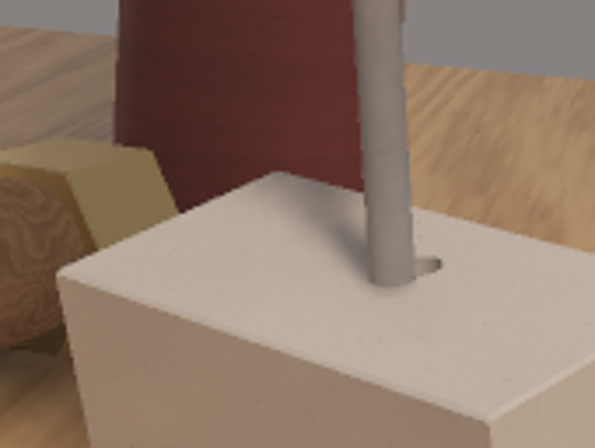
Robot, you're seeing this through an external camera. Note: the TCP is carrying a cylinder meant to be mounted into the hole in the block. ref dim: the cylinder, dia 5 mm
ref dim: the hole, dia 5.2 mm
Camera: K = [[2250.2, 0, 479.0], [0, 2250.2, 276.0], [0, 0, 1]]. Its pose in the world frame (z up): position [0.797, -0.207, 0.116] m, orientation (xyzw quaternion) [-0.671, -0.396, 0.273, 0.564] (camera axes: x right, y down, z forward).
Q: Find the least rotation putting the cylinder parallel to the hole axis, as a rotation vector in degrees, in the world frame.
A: [7, 3, 0]

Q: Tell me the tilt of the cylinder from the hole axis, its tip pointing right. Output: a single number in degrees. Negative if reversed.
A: -4

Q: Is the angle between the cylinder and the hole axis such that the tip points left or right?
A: Left

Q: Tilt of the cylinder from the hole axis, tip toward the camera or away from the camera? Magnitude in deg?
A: 6° toward

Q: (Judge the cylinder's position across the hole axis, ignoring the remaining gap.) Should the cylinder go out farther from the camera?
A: Yes

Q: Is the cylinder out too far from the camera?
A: No

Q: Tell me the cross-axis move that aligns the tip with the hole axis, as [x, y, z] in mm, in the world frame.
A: [-1.7, 4.3, 1.3]
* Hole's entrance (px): (419, 266)
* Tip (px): (392, 279)
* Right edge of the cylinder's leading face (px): (415, 278)
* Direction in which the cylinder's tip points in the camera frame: [0.04, 0.95, 0.30]
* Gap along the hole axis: 0.5 mm
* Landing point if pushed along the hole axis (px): (393, 283)
